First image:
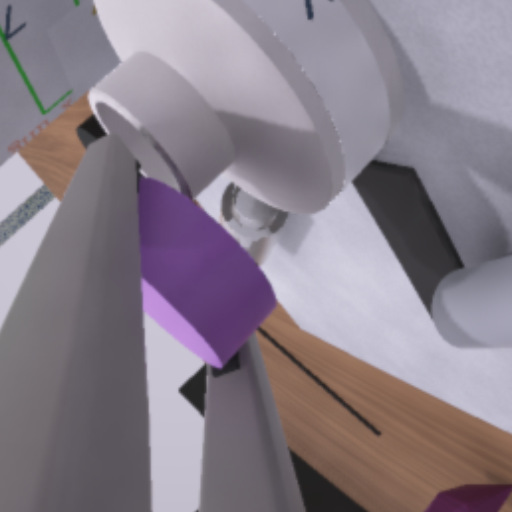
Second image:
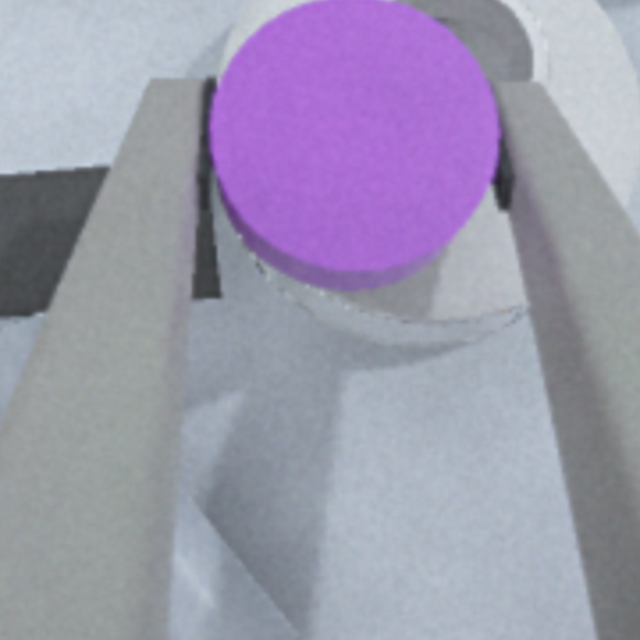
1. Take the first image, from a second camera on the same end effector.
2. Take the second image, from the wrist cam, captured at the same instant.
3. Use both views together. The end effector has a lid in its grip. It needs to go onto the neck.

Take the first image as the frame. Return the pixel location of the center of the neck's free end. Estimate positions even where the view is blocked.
(137, 149)
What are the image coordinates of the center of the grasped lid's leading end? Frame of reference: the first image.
(205, 244)
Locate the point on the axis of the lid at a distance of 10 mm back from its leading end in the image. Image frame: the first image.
(160, 291)
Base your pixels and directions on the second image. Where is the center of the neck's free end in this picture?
(450, 56)
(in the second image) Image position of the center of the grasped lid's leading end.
(347, 161)
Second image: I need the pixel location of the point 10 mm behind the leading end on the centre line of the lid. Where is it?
(354, 135)
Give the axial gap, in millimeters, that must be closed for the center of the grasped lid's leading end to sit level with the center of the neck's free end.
3.6 mm
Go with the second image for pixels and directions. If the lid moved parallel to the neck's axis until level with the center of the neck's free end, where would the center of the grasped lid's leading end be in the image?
(345, 172)
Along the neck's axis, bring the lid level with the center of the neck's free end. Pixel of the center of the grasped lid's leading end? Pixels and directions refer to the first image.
(221, 229)
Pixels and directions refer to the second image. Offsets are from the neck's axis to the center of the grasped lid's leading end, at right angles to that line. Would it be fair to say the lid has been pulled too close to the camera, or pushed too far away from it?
pulled
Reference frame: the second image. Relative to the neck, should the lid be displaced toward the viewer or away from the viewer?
Away from the viewer
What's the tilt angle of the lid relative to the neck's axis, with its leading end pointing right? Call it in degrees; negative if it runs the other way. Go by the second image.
-1
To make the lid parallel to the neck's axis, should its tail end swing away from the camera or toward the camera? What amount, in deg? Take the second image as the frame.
Away, 4°
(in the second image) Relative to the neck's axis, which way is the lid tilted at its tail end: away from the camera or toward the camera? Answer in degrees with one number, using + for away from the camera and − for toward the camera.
-4
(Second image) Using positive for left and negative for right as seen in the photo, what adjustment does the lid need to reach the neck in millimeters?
-8.1 mm
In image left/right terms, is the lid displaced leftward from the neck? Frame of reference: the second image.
Yes
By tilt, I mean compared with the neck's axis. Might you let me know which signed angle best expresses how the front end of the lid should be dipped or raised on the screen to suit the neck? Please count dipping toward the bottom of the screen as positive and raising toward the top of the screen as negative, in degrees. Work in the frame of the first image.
+2°
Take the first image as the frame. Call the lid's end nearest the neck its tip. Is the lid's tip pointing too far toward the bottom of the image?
No
